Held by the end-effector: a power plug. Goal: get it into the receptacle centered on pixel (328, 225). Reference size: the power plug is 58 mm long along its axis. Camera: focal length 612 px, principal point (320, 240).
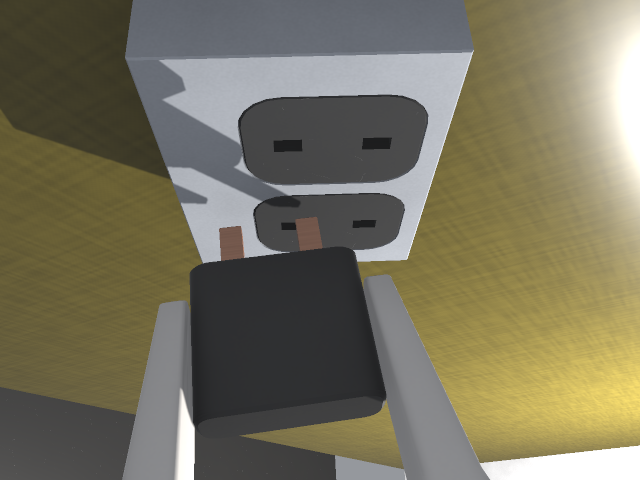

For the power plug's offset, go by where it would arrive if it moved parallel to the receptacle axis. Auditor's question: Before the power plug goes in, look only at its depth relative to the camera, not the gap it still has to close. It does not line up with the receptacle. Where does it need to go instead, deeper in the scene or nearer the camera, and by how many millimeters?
Deeper in the scene, 8.4 mm
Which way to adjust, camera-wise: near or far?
Far.
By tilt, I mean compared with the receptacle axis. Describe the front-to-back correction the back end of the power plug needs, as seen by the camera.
Leaning away from the camera
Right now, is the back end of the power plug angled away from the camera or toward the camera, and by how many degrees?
Toward the camera, 8.9 degrees
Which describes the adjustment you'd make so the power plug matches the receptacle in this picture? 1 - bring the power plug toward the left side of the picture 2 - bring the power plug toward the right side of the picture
2
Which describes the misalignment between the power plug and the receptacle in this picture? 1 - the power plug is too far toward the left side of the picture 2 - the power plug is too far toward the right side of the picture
1
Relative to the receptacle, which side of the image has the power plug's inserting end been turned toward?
Left
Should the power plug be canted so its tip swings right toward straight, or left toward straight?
Right
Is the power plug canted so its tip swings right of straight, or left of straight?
Left
